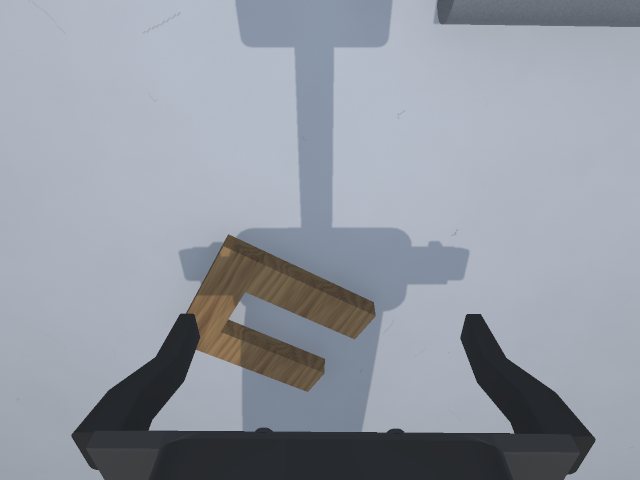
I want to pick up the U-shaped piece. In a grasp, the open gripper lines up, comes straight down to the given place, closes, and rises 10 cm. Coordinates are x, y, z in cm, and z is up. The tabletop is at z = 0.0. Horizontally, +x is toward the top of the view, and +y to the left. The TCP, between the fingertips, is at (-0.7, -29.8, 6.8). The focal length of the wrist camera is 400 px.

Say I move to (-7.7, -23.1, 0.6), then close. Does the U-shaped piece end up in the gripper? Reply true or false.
true

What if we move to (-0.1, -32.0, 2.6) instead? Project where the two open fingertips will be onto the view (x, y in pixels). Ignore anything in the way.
(263, 254) and (486, 254)

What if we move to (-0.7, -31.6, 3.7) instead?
(253, 278) and (482, 278)
